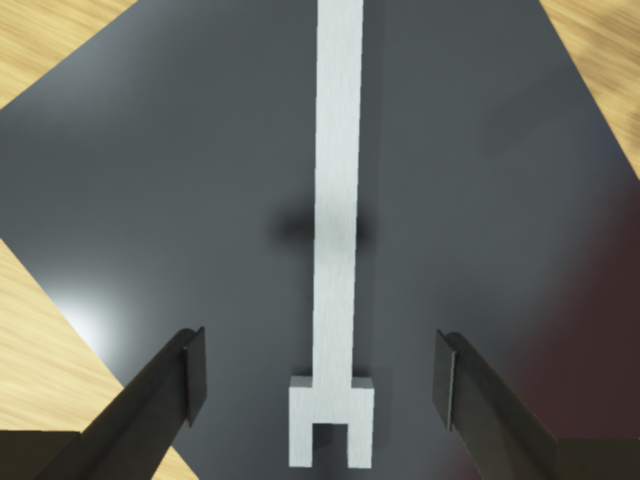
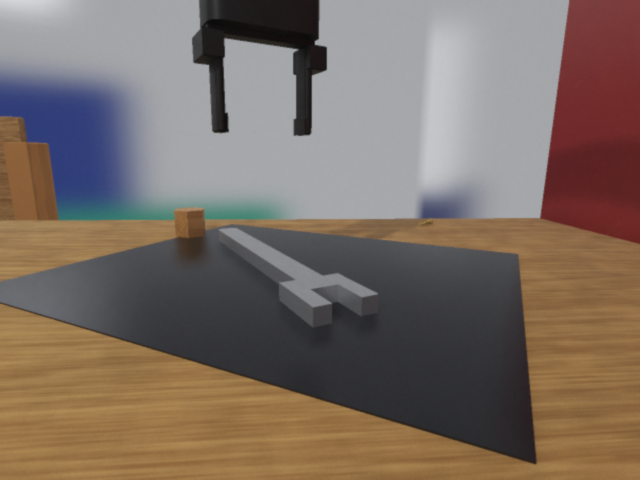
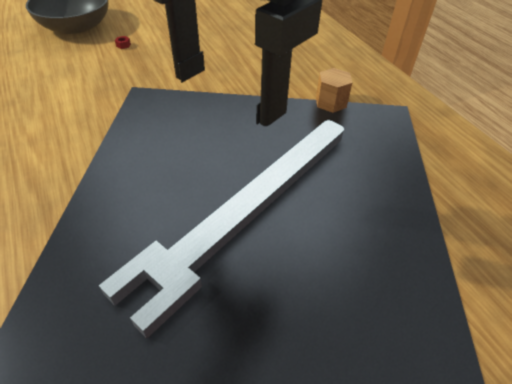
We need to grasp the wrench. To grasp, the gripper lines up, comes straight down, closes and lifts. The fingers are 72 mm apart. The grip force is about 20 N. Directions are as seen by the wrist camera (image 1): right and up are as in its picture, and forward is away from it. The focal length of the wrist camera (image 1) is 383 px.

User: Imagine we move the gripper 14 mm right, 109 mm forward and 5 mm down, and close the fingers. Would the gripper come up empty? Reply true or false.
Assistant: true

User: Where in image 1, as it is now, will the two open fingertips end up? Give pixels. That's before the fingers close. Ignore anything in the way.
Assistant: (283, 313) and (403, 314)

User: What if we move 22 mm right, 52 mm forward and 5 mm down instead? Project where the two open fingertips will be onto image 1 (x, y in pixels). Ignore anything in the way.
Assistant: (288, 336) and (447, 338)

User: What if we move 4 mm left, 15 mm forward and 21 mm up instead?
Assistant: (206, 288) and (408, 291)

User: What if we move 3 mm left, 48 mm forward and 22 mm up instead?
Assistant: (231, 277) and (394, 279)

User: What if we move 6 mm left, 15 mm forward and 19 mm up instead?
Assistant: (202, 294) and (404, 297)
